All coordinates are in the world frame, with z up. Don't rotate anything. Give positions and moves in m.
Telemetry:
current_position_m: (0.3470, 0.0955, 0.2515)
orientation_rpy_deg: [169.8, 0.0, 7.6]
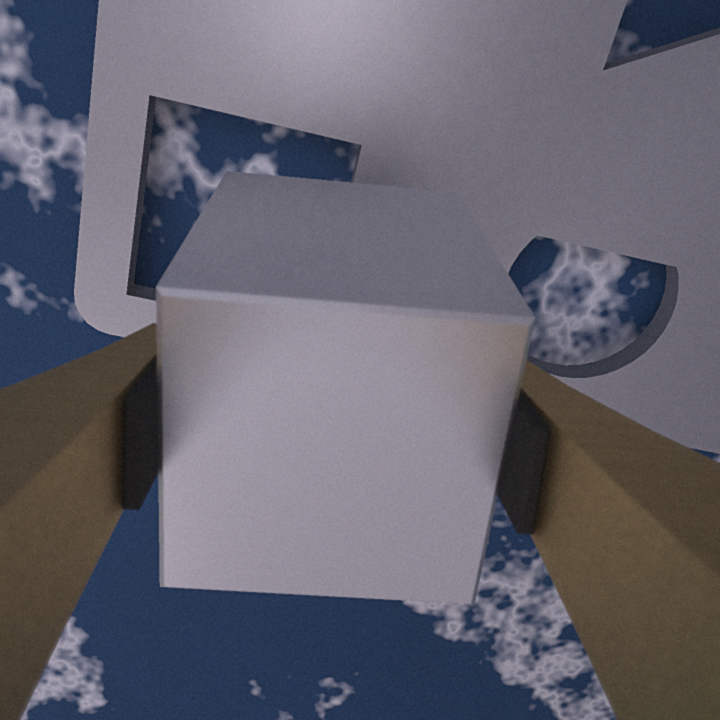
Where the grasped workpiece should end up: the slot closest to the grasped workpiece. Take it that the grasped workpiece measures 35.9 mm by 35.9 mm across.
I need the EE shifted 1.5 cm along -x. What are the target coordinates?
(0.3320, 0.0955, 0.2515)
